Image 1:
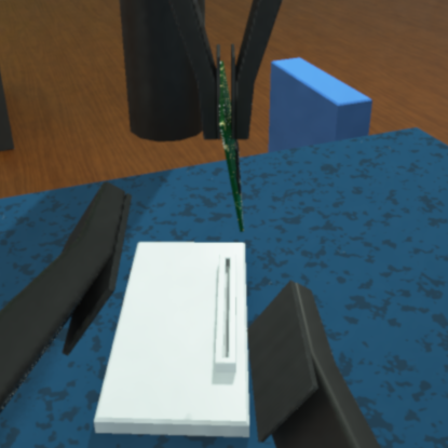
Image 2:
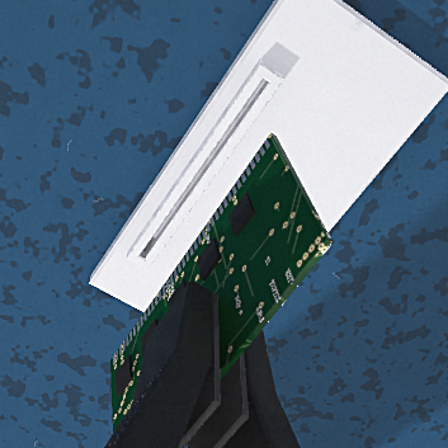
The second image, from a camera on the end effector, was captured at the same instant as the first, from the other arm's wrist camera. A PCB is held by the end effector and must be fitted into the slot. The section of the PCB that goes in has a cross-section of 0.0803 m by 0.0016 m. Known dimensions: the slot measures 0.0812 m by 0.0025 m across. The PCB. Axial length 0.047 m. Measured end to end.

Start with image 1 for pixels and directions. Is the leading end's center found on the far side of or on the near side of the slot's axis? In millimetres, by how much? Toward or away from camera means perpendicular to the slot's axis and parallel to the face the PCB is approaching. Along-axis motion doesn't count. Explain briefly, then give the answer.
Image 1: leading end at (239, 185), slot at (226, 301)
Image 2: leading end at (185, 258), slot at (199, 175)
Let g be the gap along the axis, d the offset away from image 1's camera, and s the offset to the right in image 1
s ≈ 6.1 mm
In image 1 it looks 52.7 mm out along the axis: 0.78 g + 0.62 d - 0.01 s = 52.7
In image 2 it looks -3.2 mm across the axis (right is positive): -0.52 d - 0.85 s = -3.2
Solving: g = 70.7 mm, d = -3.8 mm
So: Near side, 3.8 mm
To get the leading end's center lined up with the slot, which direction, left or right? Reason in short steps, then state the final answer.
Leading end at (239, 185), slot at (226, 301)
Gap along the axis ≈ 70.2 mm
Pushed straight in, it lands at (238, 306)
Its miss has a component of 11.9 px right
Scale that way ≈ 1.95 px/mm
Offset = 11.9 / 1.95 = 6.1 mm
So: Left
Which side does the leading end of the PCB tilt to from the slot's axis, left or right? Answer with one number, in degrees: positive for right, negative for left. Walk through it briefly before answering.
Leading end at (239, 185)
30 mm back along its center line: (228, 125)
If it were straight, that would be at (239, 124)
The difference has a component of 11.4 px left
At about 2.3 px/mm, that's 11.4 / 2.3 = 5.0 mm
Its tail end leans asin(5.0 / 30) = 10° that way, so its leading end points right
So: 10
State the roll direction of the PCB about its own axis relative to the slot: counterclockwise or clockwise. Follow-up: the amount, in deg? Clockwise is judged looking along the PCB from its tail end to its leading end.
Counterclockwise, 1°
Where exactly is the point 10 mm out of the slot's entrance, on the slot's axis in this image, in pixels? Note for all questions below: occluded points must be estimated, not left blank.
(226, 286)
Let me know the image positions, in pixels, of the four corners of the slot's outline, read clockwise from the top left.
(225, 258), (229, 258), (228, 355), (223, 355)
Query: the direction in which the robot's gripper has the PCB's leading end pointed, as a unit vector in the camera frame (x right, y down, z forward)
[0.20, 0.86, 0.47]
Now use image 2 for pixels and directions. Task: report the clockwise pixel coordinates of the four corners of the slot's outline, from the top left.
(261, 81), (267, 85), (145, 257), (140, 254)
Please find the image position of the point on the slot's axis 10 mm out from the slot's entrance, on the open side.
(199, 187)
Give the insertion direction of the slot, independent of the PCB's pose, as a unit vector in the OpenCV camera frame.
[0.01, -0.50, 0.87]
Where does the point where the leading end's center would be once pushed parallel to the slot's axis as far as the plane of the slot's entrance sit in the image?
(191, 158)
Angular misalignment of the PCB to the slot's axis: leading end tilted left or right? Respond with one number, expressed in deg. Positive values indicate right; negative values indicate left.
-8
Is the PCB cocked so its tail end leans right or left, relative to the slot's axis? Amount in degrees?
Right, 8°
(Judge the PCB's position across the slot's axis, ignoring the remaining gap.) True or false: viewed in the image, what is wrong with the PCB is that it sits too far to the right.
False
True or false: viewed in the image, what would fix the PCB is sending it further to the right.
True
